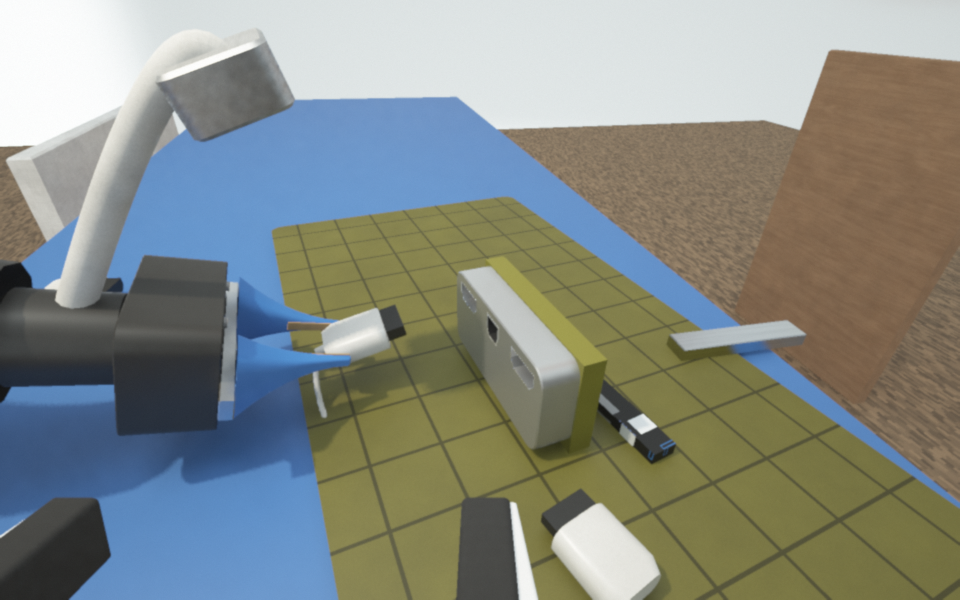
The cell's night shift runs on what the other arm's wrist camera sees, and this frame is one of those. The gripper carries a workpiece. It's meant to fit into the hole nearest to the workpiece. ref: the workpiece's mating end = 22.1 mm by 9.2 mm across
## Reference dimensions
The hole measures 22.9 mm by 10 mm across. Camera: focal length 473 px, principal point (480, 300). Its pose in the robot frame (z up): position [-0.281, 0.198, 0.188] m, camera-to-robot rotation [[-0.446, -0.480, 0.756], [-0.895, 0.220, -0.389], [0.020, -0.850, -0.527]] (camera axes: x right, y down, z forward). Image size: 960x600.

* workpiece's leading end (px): (401, 320)
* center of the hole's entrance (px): (468, 298)
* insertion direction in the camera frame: [0.92, -0.19, 0.34]
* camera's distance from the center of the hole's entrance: 27.3 cm
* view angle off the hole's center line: 72°
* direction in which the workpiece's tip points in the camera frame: [0.92, -0.34, 0.19]
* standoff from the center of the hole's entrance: 40 mm
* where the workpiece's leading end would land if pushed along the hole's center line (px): (467, 307)
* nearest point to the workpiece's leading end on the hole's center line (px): (401, 312)

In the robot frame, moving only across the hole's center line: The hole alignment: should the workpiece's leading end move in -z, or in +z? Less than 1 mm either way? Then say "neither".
+z

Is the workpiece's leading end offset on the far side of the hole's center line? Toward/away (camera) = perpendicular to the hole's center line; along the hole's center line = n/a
yes

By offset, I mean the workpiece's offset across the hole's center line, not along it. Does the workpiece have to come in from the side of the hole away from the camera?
Yes

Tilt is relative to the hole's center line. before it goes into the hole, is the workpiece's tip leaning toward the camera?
yes

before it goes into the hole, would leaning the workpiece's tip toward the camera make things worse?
yes

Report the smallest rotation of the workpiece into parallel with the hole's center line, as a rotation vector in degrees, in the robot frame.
[12, -1, 2]

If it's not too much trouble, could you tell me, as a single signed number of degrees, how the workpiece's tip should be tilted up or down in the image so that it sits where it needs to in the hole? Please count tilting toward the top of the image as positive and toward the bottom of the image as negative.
-8°

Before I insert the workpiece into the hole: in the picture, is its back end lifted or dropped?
Dropped
